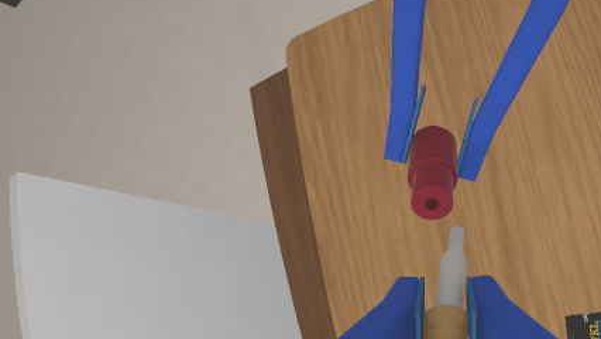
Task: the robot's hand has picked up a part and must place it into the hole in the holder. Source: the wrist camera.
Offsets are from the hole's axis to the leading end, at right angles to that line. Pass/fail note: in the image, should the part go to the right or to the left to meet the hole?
To the left
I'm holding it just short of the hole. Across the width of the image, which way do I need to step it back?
To the left.
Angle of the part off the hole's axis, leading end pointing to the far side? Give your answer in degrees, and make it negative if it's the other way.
+3
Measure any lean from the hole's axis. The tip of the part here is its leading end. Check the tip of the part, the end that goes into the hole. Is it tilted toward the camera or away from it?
Away from it
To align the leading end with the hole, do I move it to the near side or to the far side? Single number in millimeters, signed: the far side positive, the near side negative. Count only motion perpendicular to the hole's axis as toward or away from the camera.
0
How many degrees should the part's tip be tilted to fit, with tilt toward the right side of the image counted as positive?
-5°
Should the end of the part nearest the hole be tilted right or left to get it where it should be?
left
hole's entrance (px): [432, 204]
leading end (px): [457, 231]
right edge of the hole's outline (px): [439, 204]
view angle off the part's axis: 37°
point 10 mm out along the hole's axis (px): [431, 227]
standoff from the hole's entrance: 12 mm
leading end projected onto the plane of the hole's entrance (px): [456, 204]
